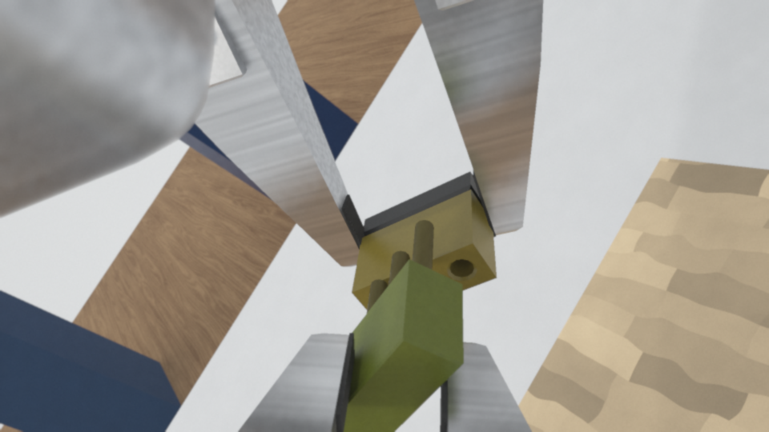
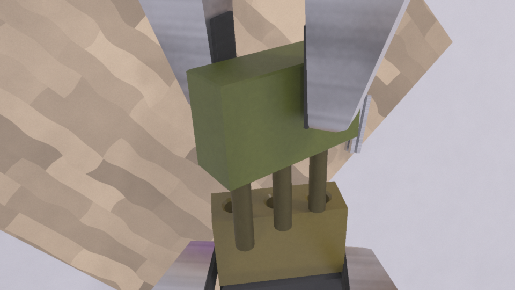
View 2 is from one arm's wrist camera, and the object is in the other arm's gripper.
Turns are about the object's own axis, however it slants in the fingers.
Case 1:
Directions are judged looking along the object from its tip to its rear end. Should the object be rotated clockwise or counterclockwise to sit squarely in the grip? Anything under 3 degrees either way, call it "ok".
Clockwise
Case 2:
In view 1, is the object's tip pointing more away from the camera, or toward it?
Away
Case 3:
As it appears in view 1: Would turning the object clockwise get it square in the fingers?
No
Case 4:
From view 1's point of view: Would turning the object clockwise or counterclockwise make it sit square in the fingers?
Counterclockwise
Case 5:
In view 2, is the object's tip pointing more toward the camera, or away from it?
Away
